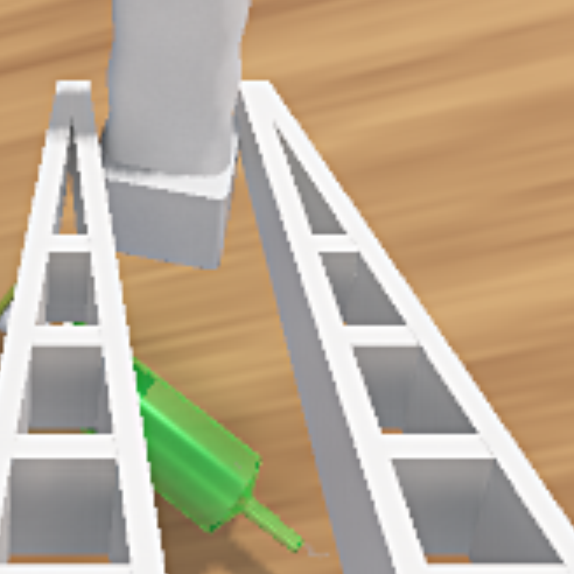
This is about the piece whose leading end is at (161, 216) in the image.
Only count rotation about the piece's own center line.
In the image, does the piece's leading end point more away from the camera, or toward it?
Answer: away

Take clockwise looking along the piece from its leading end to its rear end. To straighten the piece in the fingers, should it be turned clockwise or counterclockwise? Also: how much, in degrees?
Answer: clockwise, 16°

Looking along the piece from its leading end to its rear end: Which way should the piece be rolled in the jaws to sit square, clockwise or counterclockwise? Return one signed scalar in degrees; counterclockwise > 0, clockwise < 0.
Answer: -16

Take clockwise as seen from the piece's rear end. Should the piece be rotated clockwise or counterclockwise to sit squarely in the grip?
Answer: counterclockwise
